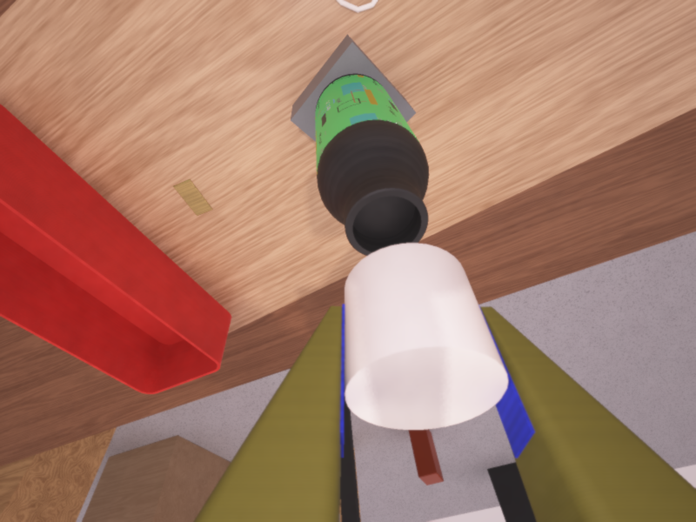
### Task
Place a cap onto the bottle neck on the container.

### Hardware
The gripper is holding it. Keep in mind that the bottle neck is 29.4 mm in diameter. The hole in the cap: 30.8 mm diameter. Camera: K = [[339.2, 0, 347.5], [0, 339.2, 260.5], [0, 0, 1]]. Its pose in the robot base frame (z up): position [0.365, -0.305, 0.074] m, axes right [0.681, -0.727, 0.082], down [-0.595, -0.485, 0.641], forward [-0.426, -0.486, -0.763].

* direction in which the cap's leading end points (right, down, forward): [-0.01, -0.65, 0.76]
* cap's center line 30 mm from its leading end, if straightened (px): (433, 387)

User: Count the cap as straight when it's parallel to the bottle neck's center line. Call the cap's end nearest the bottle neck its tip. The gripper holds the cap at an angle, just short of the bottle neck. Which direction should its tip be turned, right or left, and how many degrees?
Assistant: Left, 4 degrees

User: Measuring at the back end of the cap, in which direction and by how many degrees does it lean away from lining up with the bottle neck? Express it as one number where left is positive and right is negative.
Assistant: +4°

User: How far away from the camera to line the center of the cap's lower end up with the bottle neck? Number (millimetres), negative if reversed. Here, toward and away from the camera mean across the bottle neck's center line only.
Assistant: -2

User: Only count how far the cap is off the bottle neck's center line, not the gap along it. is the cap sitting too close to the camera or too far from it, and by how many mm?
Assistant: too far from the camera, 2 mm

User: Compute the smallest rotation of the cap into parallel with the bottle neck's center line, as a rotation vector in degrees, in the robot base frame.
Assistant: [3, 3, 0]
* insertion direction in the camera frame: [-0.08, -0.64, 0.76]
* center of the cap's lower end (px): (404, 290)
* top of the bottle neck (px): (387, 226)

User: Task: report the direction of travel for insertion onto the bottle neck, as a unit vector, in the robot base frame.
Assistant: [0.00, 0.00, -1.00]

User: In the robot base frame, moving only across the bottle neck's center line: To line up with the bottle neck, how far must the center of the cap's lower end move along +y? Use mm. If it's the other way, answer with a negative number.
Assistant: +1

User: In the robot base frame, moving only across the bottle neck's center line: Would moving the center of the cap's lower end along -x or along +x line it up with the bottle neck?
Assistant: +x
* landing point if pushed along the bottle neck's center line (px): (386, 231)
